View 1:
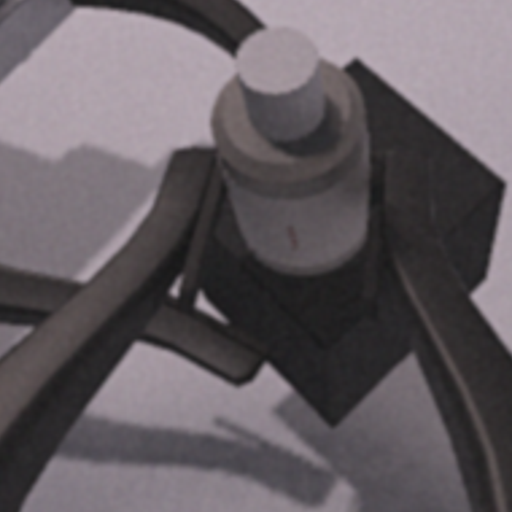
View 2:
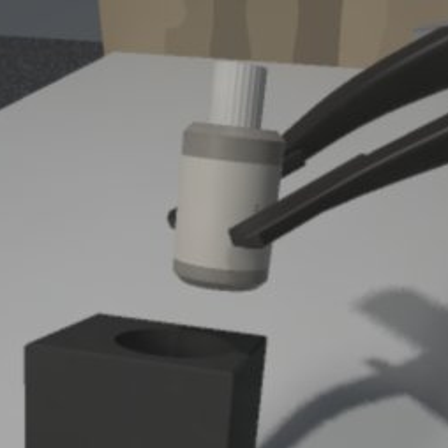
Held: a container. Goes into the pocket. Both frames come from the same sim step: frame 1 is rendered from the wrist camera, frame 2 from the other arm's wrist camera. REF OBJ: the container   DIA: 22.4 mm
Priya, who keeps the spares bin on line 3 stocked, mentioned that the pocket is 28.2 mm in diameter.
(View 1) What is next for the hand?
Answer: Swing the container's tail end 3° right, pivoting on its leading end. Move the container 2 mm right and 10 mm away from the camera. Then slide it straight in.
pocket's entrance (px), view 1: [318, 203]
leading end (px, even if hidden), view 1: [307, 218]
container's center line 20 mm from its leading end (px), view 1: [296, 158]
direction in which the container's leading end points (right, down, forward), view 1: [0.01, 0.57, 0.82]
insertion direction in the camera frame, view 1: [-0.03, 0.56, 0.83]
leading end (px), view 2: [219, 282]
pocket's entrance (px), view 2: [174, 342]
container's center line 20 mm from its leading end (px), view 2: [228, 194]
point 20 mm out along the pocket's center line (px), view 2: [180, 255]
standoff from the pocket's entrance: 14 mm
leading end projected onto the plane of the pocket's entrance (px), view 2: [214, 341]
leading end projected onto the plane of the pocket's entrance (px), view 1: [311, 254]
